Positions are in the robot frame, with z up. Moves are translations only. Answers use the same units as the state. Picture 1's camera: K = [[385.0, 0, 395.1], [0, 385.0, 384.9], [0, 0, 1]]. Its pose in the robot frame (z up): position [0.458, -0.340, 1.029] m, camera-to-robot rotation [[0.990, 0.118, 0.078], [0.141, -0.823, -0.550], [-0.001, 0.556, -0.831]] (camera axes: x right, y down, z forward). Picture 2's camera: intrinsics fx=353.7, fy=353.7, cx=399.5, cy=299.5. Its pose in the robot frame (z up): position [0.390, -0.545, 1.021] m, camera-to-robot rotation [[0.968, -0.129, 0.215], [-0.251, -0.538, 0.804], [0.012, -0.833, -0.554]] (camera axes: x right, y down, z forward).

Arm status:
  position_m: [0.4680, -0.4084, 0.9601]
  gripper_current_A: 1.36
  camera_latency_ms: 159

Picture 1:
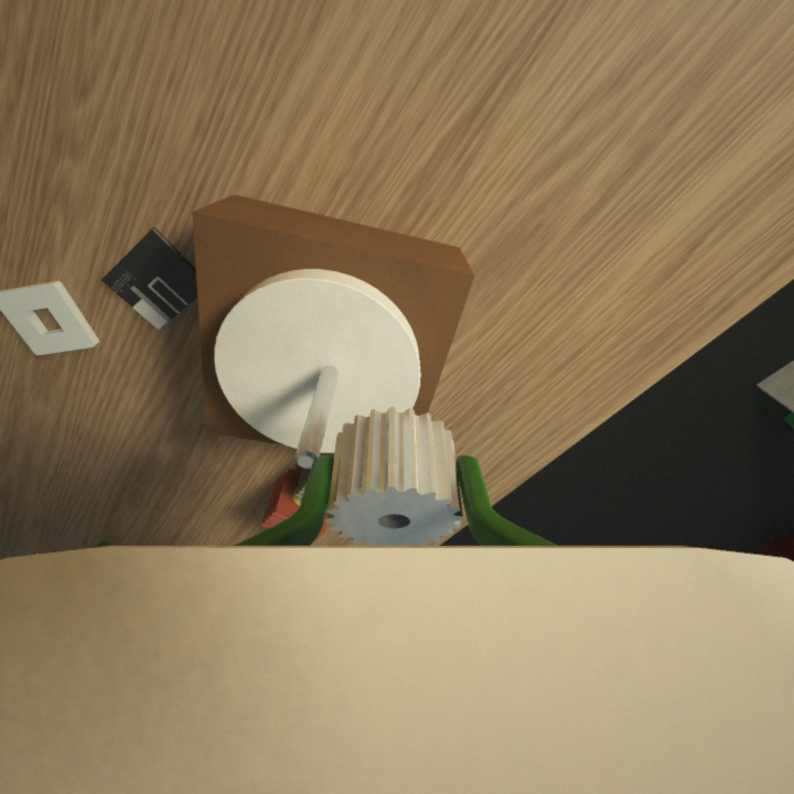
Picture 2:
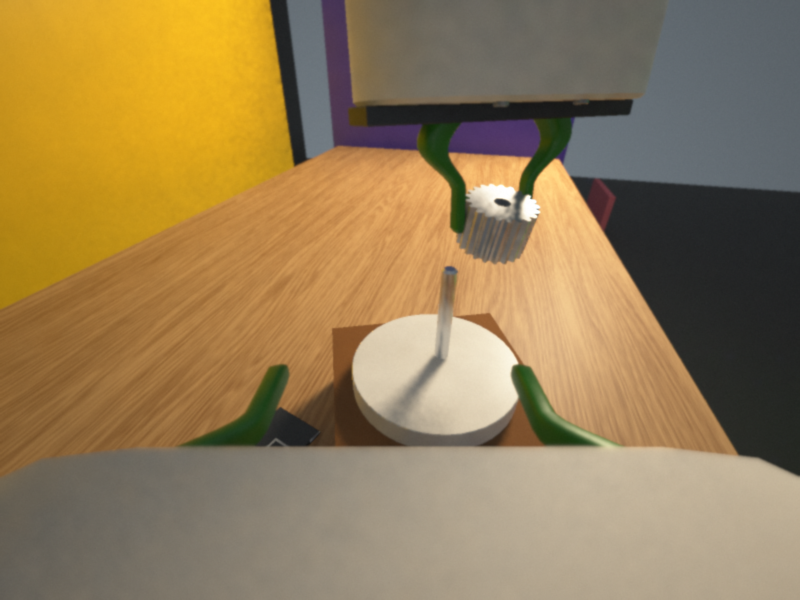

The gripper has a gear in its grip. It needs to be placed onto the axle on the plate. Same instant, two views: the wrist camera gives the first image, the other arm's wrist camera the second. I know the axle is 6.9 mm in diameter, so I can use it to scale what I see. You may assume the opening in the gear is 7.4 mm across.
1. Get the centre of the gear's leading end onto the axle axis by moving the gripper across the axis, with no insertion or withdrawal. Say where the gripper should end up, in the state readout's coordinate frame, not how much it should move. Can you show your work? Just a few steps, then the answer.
Now at [0.4680, -0.4084, 0.9601]
Move by [-0.0239, -0.0130, 0.0000]
x: 0.4680 - 0.0239 = 0.4441
y: -0.4084 - 0.0130 = -0.4214
z: 0.9601 + 0.0000 = 0.9601
Final answer: [0.4441, -0.4214, 0.9601]

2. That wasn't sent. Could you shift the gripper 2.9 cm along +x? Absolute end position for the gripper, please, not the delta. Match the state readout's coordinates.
[0.4970, -0.4084, 0.9601]
